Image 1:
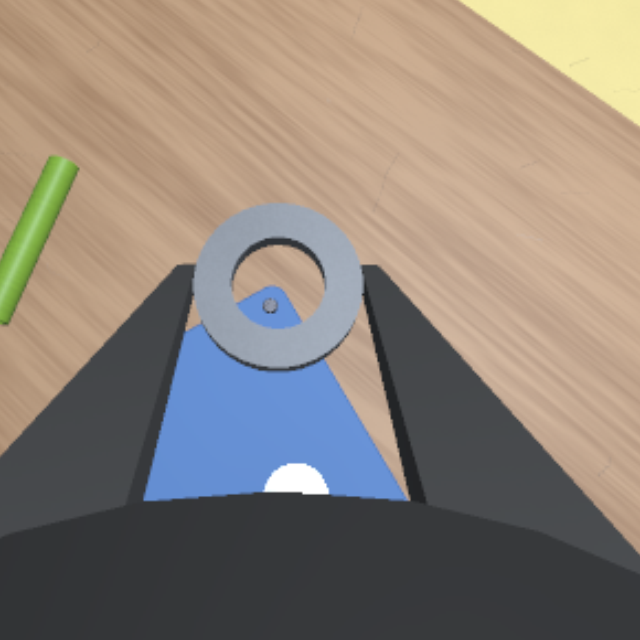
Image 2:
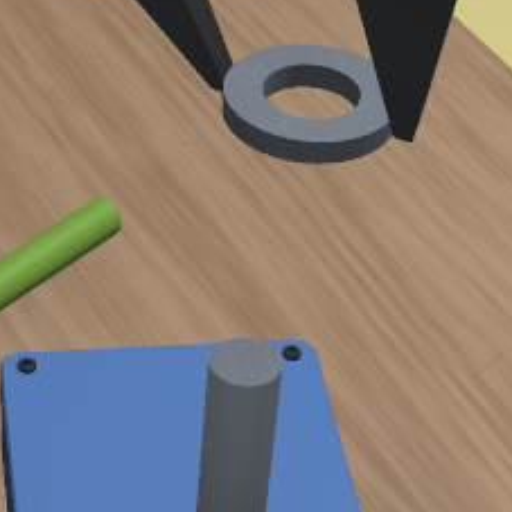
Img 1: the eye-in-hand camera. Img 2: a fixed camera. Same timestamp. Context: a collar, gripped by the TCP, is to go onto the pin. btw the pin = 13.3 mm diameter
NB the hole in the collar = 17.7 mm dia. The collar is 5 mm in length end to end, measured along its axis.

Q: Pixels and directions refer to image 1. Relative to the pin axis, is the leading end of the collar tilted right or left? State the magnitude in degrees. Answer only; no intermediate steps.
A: 0°
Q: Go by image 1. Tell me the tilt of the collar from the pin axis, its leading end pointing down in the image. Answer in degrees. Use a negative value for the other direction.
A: 0
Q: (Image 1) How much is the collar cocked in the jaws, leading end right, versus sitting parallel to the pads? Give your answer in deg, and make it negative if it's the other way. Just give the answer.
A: 0
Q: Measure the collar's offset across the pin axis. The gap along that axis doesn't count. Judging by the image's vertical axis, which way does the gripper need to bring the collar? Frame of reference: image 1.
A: Down
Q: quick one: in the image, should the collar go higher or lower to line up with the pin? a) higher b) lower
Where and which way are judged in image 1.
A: b
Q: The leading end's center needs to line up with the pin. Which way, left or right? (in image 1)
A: Right
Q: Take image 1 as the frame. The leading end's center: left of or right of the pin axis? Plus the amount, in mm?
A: Left, 4 mm
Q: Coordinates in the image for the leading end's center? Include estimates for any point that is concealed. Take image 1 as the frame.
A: (278, 289)
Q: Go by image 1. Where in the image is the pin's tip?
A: (296, 497)
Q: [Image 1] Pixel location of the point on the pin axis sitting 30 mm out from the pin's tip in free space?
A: (299, 486)
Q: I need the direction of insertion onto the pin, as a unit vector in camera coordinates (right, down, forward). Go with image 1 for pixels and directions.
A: [-0.02, 0.42, 0.91]
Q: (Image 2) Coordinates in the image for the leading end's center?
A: (308, 114)
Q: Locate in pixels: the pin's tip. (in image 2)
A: (245, 361)
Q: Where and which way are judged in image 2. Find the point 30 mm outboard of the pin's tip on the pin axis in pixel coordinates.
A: (259, 226)
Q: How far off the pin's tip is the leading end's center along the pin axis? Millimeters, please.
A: 30 mm
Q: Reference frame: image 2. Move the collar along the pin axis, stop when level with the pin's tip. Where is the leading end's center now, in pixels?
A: (293, 246)
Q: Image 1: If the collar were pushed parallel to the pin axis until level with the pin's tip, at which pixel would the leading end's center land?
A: (278, 326)
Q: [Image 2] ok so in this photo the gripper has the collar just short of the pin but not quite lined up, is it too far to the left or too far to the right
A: too far to the right
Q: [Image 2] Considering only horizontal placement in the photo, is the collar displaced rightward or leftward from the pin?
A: It's displaced rightward.
